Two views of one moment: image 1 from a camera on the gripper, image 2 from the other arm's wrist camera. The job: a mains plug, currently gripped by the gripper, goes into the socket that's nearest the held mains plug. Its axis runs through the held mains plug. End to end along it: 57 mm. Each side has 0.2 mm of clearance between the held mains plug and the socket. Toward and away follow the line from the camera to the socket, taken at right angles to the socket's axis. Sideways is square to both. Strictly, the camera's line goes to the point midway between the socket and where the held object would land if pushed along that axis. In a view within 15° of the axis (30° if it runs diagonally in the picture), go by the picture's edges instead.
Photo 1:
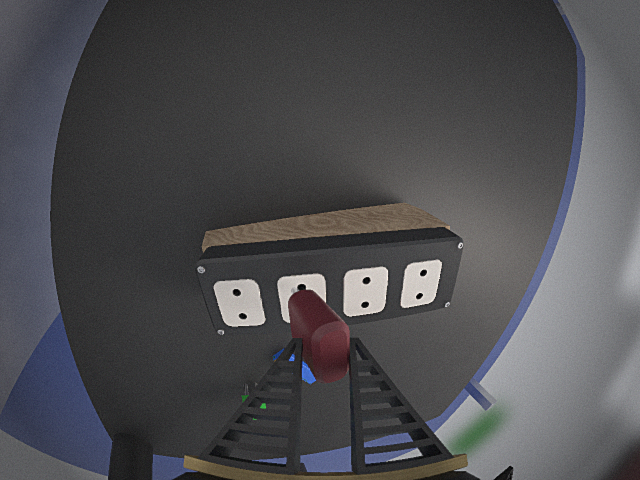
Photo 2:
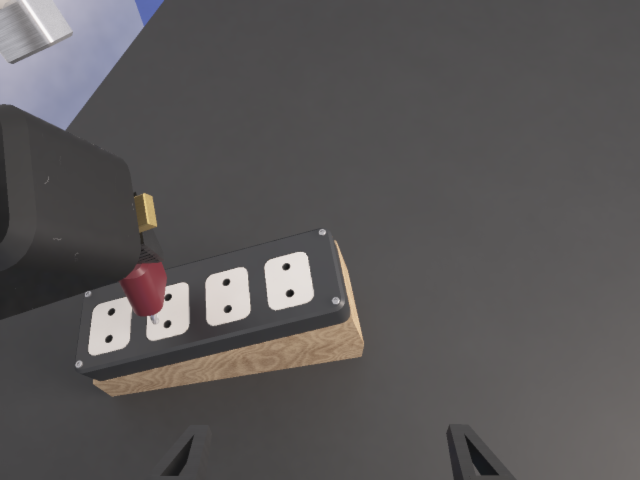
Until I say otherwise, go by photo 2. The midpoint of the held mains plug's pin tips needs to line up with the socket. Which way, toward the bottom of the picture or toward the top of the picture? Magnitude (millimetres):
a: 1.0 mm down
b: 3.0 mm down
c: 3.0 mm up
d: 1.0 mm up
c

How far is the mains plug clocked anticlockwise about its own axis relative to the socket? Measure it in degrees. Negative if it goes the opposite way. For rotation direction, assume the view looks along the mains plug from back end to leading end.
-1

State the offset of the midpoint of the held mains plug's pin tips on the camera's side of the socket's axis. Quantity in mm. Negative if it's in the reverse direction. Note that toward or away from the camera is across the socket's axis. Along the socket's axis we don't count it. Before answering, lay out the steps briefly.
Photo 2: leading end at (157, 309), socket at (167, 310)
Photo 1: leading end at (295, 304), socket at (302, 300)
Let g be the gap along the axis, d the offset away from photo 2's camera, and s the offset downward in photo 2
s ≈ 3.0 mm
In photo 2 it looks 5.4 mm out along the axis: 0.62 g + 0.79 d - 0.01 s = 5.4
In photo 1 it looks 2.0 mm out along the axis: 0.58 g - 0.57 d + 0.58 s = 2.0
Solving: g = 4.1 mm, d = 3.7 mm
=> -3.7

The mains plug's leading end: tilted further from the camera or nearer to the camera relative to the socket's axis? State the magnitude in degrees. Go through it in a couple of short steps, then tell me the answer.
Leading end at (157, 309)
30 mm back along its center line: (145, 280)
If it were straight, that would be at (131, 290)
The difference has a component of 3.3 px nearer to the camera
At about 1.3 px/mm, that's 3.3 / 1.3 = 2.5 mm
Its back end leans asin(2.5 / 30) = 5° that way, so its leading end points further from the camera
=> 5° further

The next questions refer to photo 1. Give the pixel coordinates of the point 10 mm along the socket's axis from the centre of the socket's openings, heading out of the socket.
(303, 309)

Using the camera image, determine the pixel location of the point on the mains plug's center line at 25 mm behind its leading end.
(309, 323)

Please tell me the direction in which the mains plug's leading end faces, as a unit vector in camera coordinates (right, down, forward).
[-0.37, -0.20, 0.91]

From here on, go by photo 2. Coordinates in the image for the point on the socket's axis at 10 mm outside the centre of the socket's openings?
(159, 304)

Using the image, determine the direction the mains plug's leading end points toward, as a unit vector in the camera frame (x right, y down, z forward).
[-0.02, 0.67, 0.74]

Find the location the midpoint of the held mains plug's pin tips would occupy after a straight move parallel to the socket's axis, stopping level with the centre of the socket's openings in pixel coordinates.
(161, 311)

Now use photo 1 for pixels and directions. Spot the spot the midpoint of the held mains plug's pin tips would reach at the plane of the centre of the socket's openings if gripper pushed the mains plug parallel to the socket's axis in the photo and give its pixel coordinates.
(295, 300)

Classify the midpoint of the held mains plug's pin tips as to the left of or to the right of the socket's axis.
Left

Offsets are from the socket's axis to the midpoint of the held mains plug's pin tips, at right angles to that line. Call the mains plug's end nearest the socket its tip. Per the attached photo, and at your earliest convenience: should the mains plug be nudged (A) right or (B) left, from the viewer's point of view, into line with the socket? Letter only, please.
A
